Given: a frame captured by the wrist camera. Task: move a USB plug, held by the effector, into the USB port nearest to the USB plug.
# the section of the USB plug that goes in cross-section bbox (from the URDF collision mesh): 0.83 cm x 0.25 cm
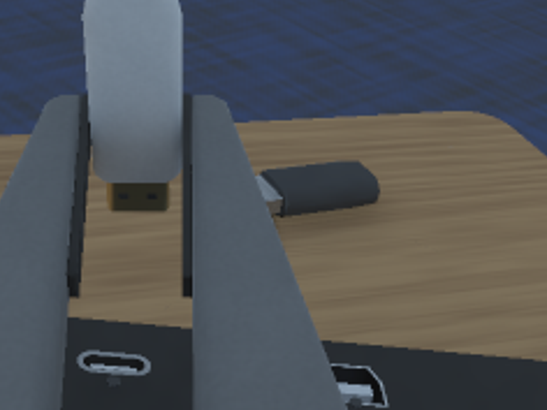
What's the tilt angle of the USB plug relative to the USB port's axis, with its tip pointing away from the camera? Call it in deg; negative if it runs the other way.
15

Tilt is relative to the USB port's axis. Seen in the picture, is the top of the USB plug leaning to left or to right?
left

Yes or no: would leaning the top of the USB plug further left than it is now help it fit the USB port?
no

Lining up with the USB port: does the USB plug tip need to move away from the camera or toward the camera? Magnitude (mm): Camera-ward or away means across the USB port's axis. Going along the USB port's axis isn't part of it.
0 mm

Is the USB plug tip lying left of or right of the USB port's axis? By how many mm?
0 mm
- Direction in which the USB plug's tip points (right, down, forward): [0.00, 0.73, 0.69]
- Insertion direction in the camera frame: [-0.13, 0.87, 0.47]
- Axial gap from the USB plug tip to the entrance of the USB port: 26 mm
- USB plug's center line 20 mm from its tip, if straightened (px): x=156, y=71
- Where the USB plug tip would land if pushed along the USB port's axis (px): x=117, y=364
